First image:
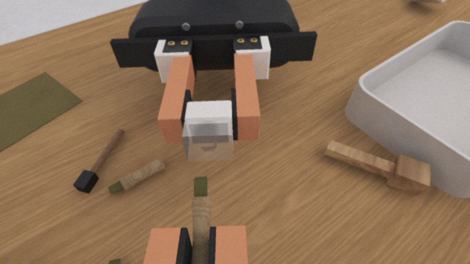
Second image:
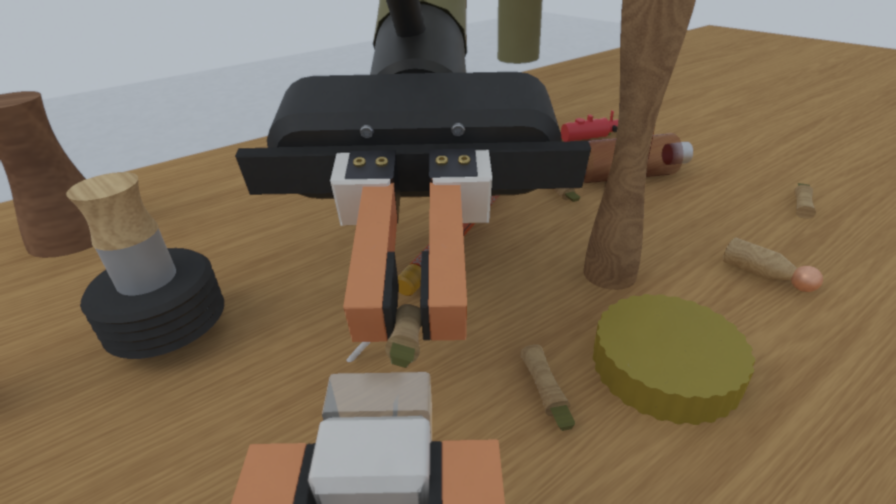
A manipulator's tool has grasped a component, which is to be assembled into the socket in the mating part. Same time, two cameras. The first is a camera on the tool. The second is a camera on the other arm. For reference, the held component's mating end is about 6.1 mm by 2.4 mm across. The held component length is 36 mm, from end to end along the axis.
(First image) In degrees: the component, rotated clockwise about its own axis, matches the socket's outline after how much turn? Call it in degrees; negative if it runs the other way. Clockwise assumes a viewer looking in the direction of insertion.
19
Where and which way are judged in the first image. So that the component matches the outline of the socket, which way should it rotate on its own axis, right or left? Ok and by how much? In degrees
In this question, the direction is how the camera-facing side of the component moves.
19° right
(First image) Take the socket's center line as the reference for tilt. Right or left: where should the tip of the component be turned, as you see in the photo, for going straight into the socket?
right
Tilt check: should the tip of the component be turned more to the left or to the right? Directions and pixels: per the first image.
right
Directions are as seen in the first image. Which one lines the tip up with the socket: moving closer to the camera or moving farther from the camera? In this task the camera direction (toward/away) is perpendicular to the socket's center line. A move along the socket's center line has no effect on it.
closer
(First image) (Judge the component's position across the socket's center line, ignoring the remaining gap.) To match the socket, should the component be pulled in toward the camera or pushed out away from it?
Pulled in
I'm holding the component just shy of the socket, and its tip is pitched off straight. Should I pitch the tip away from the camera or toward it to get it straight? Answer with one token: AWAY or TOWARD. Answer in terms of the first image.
AWAY
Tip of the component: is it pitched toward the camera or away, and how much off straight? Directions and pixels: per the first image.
Toward, 27°
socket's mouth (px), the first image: (208, 148)
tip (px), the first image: (201, 176)
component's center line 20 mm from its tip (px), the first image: (201, 228)
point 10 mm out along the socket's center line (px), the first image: (207, 167)
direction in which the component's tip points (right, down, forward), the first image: [-0.03, -0.96, 0.27]
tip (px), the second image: (399, 362)
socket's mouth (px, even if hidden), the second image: (383, 397)
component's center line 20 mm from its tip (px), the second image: (406, 333)
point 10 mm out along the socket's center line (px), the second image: (386, 361)
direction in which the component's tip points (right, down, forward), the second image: [0.00, 0.19, -0.98]
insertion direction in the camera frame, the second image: [0.01, 0.62, -0.78]
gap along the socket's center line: 12.2 mm
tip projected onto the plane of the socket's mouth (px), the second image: (396, 406)
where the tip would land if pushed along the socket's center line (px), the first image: (203, 153)
